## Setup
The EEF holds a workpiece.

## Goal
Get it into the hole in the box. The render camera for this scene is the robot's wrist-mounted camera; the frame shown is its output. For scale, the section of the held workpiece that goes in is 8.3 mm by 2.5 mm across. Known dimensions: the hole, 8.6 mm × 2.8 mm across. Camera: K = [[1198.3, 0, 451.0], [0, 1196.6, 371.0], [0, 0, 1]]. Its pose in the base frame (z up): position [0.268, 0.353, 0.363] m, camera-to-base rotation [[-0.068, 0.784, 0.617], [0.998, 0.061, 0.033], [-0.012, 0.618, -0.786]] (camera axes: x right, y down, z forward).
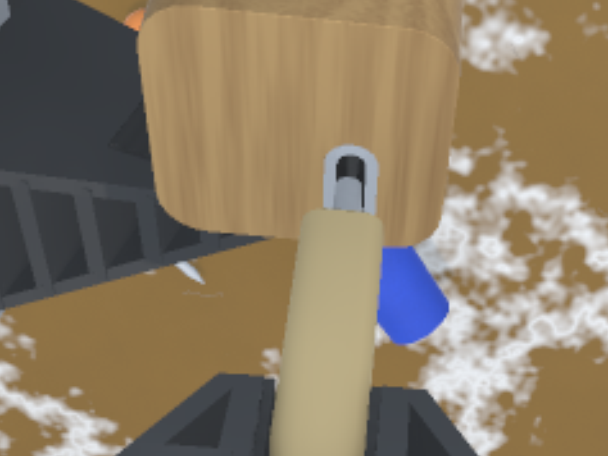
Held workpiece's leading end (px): (348, 207)
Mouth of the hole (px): (350, 188)
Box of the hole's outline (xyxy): [335, 154, 365, 219]
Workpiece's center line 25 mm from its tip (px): (323, 424)
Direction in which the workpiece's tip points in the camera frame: [0.03, -0.79, 0.61]
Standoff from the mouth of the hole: 2.7 mm
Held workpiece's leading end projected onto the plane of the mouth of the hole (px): (350, 188)
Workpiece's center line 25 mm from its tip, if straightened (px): (323, 424)

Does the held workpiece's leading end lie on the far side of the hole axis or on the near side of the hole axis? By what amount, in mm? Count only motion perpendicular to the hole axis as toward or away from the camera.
0.0 mm

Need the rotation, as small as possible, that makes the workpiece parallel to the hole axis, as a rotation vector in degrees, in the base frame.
[0, 0, 0]

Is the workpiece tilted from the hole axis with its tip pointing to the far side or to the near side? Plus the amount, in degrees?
0°

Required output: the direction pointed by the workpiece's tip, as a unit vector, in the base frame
[-0.24, 0.00, -0.97]

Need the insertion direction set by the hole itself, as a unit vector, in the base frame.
[-0.24, 0.00, -0.97]

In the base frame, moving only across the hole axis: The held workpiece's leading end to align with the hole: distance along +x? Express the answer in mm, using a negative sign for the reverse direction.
0.0

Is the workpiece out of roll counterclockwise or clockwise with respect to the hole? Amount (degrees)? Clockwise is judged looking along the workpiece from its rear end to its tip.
0°

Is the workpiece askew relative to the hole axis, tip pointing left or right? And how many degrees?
0°
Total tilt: 0°
